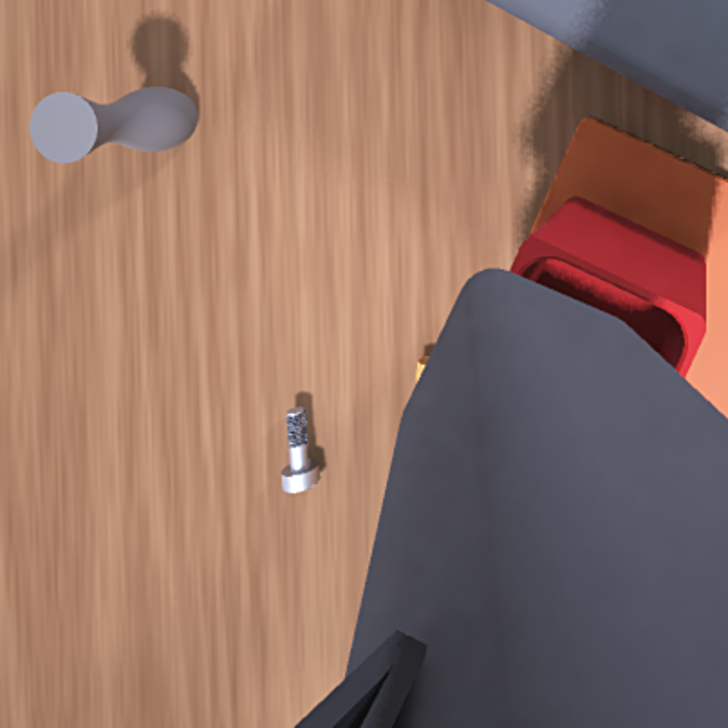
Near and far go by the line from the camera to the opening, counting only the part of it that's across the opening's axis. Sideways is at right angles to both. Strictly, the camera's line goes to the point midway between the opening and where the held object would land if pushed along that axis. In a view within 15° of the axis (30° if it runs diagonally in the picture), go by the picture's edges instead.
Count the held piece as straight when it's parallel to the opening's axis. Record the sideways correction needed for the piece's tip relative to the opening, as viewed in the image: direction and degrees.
Right, 13°

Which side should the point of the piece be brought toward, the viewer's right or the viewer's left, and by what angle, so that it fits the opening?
The viewer's right, 13°

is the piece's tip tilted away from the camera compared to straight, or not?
yes

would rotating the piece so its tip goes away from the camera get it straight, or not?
no

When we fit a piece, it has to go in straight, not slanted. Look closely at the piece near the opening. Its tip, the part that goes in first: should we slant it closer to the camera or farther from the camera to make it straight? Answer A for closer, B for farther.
A

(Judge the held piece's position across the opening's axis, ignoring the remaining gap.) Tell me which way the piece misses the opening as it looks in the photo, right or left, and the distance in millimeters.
Left, 9.6 millimeters
